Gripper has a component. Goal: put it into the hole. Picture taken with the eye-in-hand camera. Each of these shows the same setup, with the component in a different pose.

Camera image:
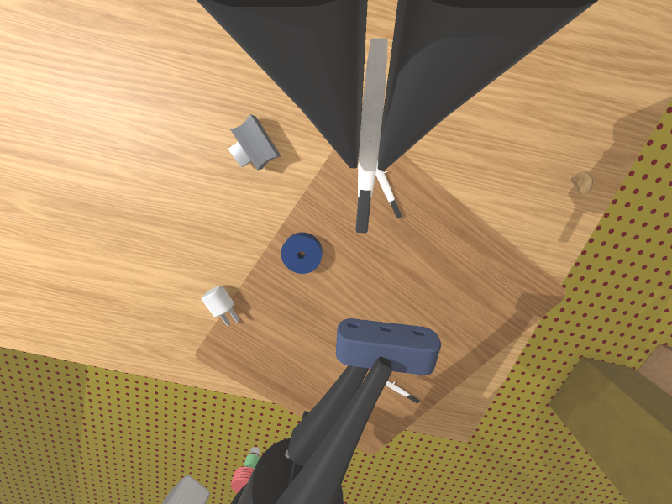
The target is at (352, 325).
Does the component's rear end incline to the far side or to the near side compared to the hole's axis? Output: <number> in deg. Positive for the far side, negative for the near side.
0
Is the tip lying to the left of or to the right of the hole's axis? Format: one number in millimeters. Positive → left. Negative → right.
0.0
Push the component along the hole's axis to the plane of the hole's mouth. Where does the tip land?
(352, 325)

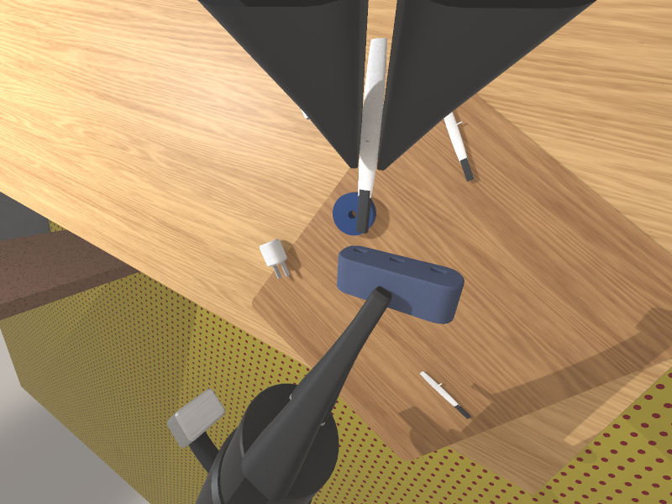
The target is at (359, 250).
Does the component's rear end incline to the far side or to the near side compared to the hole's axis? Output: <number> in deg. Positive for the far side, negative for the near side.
0
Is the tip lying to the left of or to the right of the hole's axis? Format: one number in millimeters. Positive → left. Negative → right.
0.0
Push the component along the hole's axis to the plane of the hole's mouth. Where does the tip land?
(359, 250)

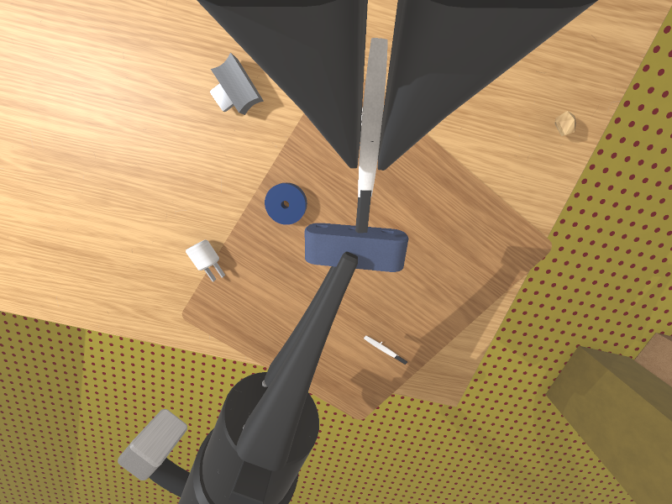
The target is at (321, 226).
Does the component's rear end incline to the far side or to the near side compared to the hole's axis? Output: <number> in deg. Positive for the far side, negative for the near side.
0
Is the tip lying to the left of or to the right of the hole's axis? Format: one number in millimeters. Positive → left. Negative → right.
-19.0
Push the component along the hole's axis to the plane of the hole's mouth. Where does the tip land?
(360, 244)

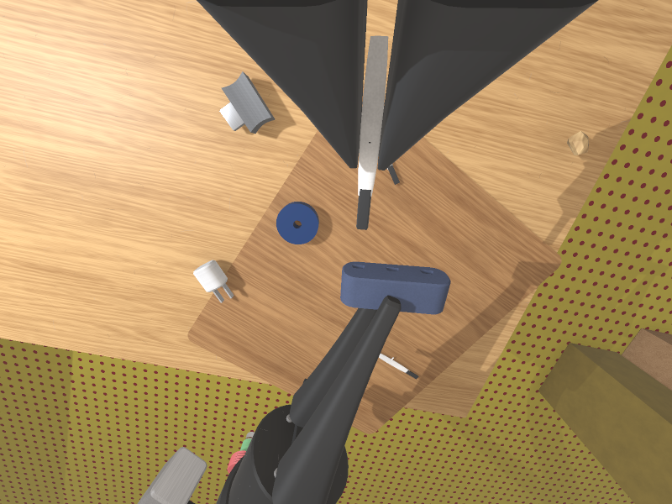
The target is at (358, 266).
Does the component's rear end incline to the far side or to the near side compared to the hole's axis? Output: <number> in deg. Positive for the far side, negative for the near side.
-7
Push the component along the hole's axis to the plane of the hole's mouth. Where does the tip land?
(358, 270)

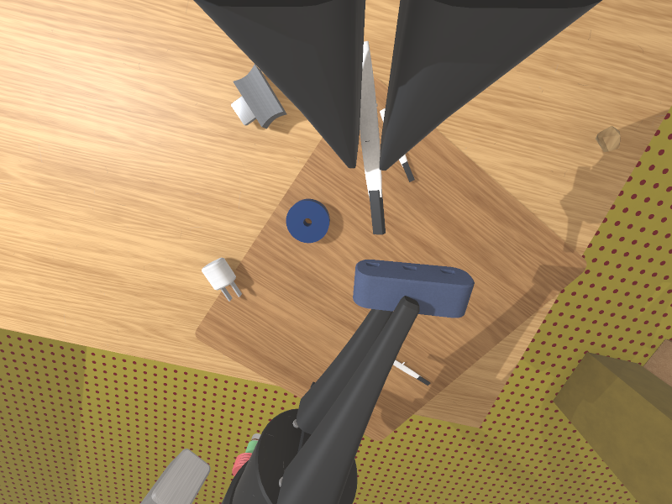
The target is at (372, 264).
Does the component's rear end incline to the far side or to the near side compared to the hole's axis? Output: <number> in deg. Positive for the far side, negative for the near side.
4
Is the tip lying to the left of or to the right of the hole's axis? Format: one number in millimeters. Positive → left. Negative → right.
-1.1
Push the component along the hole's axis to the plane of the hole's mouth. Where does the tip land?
(374, 268)

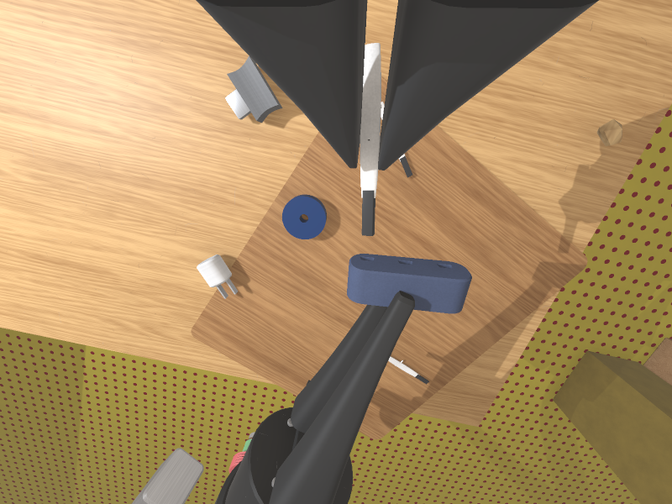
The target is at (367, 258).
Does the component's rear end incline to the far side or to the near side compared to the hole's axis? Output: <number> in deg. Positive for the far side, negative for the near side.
8
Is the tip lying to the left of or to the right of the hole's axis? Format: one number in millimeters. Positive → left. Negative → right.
0.8
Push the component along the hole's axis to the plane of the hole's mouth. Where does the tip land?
(364, 261)

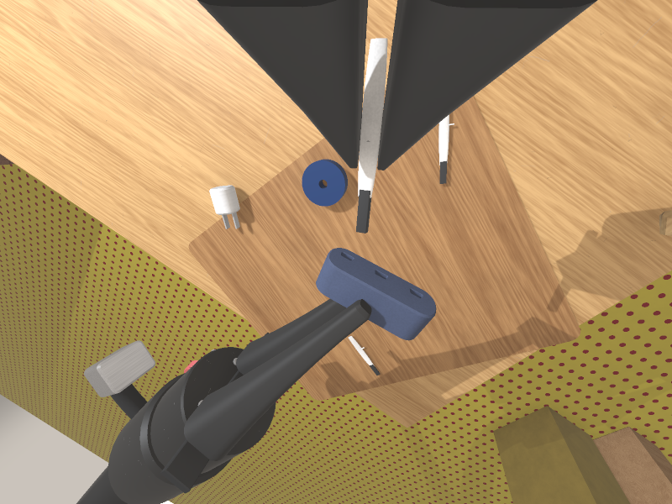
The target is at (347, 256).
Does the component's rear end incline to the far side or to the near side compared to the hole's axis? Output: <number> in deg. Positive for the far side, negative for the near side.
6
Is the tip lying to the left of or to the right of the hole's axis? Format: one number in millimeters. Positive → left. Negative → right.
-0.9
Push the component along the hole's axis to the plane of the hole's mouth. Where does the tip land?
(351, 252)

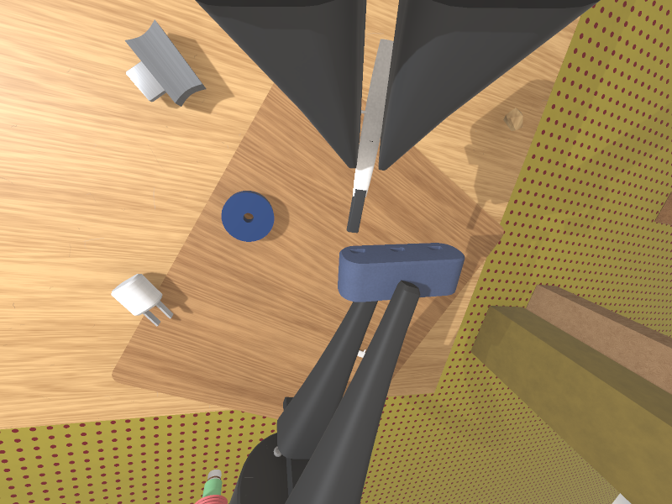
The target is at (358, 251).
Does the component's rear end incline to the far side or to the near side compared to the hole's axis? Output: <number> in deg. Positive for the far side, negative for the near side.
2
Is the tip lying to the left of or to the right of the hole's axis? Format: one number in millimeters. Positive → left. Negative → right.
2.9
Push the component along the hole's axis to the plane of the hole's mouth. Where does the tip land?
(352, 240)
